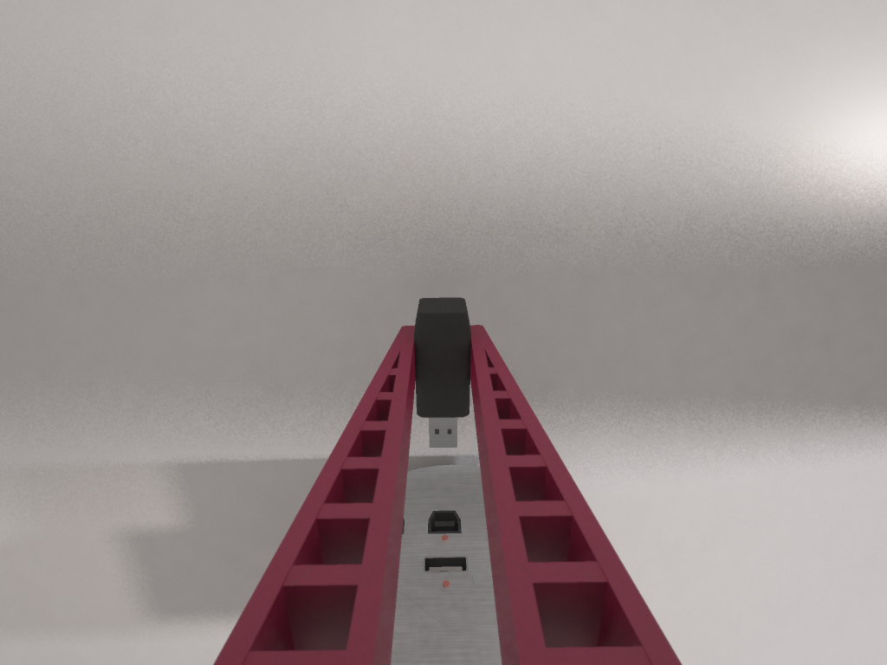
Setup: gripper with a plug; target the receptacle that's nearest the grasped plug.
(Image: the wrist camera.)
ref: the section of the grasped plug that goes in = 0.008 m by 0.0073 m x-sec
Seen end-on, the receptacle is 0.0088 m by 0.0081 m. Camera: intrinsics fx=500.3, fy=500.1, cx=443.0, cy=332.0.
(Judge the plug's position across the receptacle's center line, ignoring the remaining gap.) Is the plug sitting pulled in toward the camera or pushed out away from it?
Pulled in toward the camera, 2.9 mm.
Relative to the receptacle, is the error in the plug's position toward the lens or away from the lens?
Toward the lens
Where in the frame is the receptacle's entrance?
(444, 521)
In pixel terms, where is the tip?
(443, 440)
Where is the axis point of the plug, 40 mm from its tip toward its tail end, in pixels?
(442, 313)
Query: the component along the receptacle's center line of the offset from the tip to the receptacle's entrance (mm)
34.2 mm
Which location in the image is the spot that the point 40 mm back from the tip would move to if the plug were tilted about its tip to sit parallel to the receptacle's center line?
(442, 312)
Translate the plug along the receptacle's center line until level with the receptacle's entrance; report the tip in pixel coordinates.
(444, 528)
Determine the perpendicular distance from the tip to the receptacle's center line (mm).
2.9 mm
